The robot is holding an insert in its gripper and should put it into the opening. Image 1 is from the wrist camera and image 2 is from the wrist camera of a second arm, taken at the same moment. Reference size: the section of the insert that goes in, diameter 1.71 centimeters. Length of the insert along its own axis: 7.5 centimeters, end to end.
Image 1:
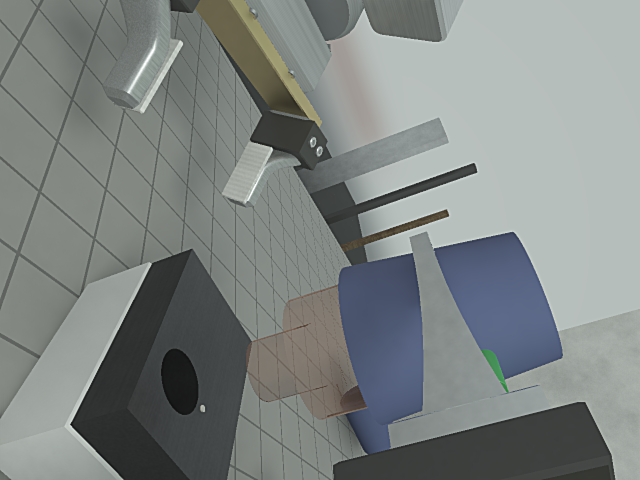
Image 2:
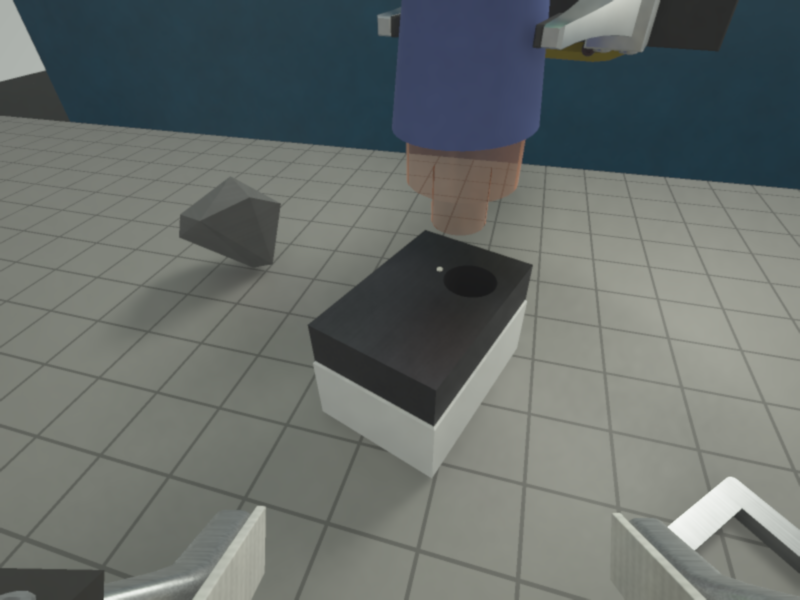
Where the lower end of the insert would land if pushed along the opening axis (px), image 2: (453,277)

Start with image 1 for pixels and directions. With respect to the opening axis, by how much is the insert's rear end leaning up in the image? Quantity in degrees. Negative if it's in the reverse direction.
0
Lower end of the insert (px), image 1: (259,371)
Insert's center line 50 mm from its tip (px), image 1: (436,320)

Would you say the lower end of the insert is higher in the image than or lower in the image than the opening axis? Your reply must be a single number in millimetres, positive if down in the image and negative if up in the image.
+3.6

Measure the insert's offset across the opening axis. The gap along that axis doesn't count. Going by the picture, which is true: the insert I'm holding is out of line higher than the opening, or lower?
lower
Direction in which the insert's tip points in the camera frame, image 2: [0.01, 0.78, 0.62]
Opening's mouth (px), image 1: (180,381)
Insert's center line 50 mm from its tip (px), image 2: (472,40)
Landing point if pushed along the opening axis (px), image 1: (191,391)
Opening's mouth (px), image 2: (470,280)
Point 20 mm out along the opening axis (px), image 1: (245,361)
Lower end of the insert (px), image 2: (458,222)
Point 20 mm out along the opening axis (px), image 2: (475,229)

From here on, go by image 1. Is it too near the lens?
No

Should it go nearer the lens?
Yes
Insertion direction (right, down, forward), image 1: [-0.92, 0.32, 0.22]

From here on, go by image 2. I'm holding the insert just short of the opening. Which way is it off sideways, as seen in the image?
Left.

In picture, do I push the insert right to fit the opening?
Yes
